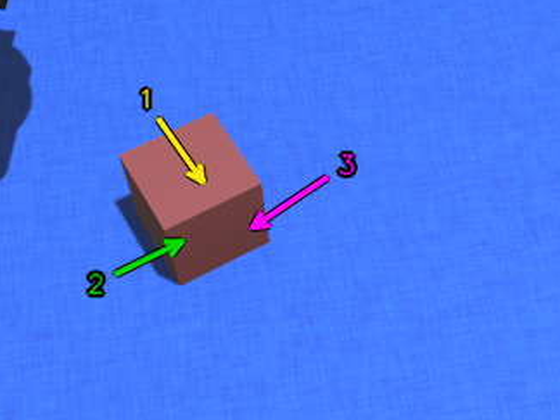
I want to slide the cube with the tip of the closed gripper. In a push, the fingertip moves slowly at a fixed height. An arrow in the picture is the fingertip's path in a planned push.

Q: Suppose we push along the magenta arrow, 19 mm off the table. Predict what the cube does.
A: It slides, and turns clockwise by about 20° (seen from above).
